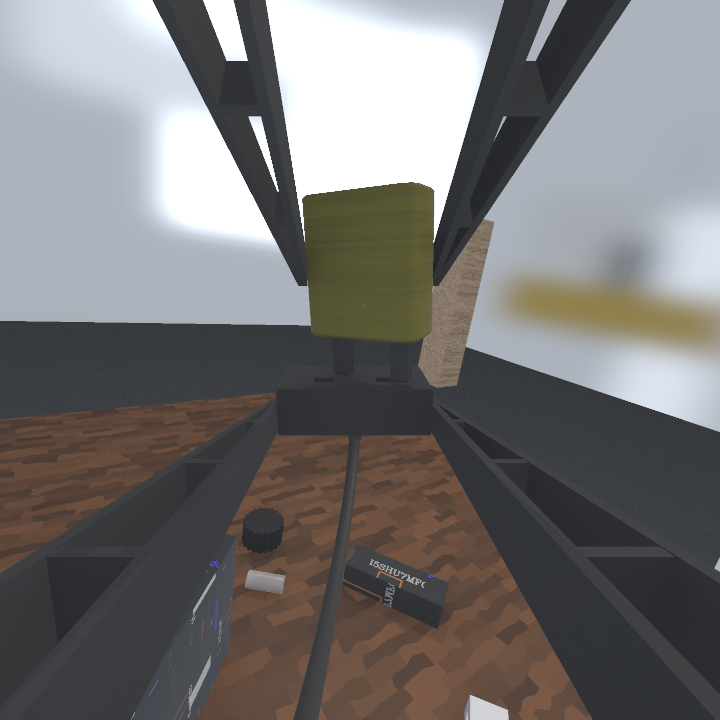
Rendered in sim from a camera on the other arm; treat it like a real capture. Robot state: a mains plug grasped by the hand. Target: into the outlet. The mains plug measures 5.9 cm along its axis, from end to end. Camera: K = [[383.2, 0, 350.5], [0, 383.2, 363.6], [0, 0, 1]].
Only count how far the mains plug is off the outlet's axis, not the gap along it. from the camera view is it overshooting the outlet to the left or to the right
to the right
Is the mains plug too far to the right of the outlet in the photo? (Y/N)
Y
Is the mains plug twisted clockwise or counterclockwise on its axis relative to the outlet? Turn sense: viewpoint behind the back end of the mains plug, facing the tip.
clockwise
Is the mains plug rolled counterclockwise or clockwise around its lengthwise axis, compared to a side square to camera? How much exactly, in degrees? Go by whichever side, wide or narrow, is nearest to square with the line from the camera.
clockwise, 26°
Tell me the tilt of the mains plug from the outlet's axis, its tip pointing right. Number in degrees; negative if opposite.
2
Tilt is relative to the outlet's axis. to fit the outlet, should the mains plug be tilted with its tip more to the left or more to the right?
left
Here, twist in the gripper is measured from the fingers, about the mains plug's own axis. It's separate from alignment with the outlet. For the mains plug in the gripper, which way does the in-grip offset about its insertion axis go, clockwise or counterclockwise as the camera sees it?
clockwise
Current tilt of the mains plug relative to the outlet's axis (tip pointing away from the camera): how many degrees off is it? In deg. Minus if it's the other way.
1
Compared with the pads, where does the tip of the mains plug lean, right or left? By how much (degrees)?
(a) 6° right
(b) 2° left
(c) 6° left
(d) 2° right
d
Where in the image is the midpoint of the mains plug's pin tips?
[371, 376]
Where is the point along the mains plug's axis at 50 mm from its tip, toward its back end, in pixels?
[367, 224]
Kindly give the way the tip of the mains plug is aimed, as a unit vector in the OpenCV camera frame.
[0.04, 0.96, 0.28]
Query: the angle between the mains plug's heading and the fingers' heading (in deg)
52°
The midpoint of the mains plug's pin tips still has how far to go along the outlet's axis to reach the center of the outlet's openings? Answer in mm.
1.0 mm
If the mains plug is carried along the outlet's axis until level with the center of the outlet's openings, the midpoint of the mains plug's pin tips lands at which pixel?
[371, 379]
